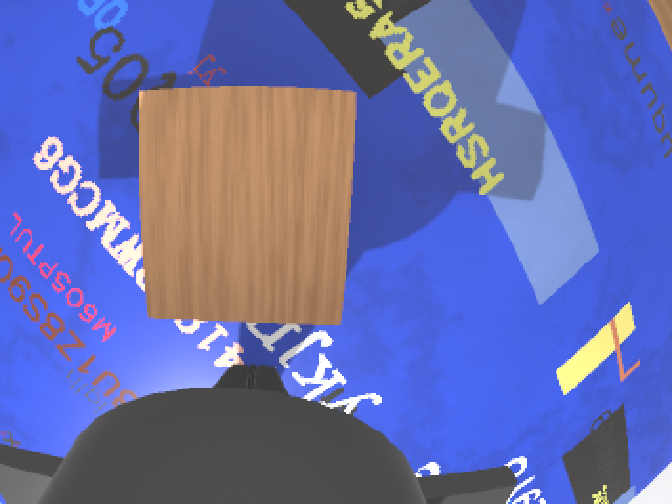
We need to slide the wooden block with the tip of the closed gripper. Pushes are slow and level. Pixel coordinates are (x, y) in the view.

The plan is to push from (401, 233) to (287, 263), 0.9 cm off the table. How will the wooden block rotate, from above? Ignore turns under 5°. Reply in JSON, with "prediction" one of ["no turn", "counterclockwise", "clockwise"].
{"prediction": "clockwise"}
